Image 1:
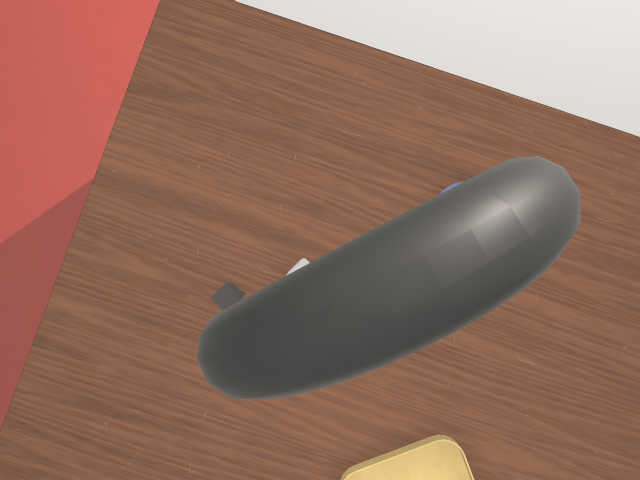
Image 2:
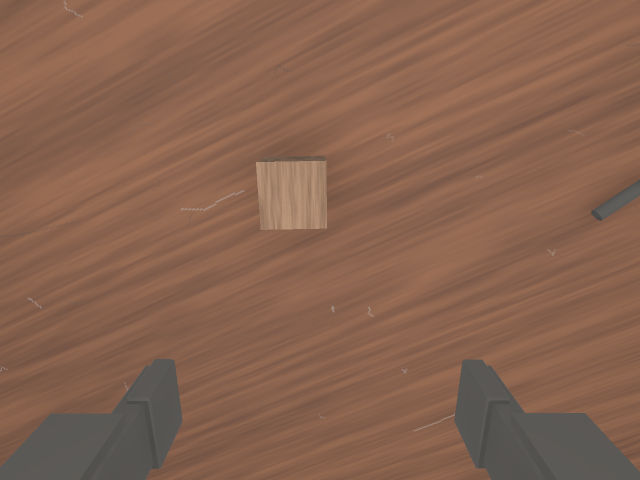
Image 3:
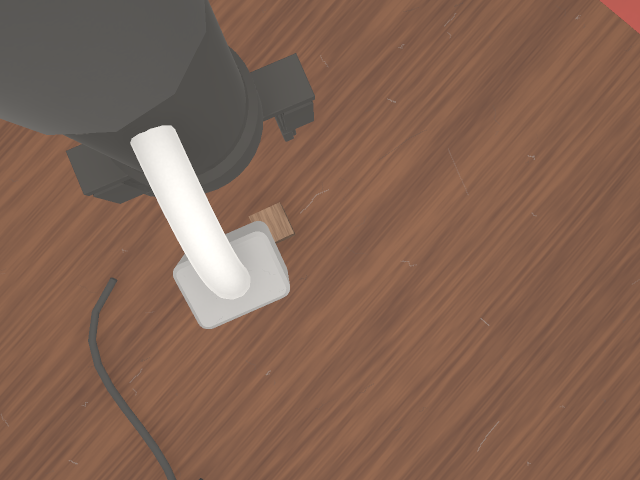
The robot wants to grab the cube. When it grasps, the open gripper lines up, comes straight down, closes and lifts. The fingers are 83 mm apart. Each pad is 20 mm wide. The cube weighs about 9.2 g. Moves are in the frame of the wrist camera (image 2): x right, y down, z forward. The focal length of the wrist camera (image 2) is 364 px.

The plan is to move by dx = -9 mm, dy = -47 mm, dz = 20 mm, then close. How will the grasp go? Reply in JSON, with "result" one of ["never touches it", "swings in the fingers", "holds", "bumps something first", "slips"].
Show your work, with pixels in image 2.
Open fingertips: (174, 235) and (409, 235)
Their height above the table: 33 mm
Way in: clear.
Between the pads: nothing. They close 8 mm short of it.
Answer: {"result": "never touches it"}
